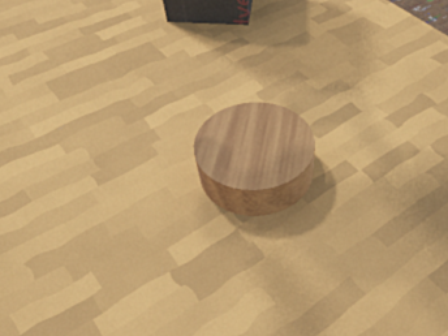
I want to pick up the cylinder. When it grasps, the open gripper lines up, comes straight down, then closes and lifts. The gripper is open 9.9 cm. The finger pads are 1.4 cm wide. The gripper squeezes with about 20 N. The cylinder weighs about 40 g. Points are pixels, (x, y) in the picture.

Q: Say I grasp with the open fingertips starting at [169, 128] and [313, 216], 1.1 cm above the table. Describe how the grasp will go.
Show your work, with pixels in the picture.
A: Way in: clear.
The fingers overlap it by 1.1 cm from their tips.
Width at the pads: 6.0 cm
Once gripped, the pads press on it about 15° from head-on.
Weight: about 40 g
Center of mass: [255, 156], 1.3 cm horizontally from the middle of where it's gripped
The pads can hold that.
Answer: It's held firmly, and lifts cleanly.
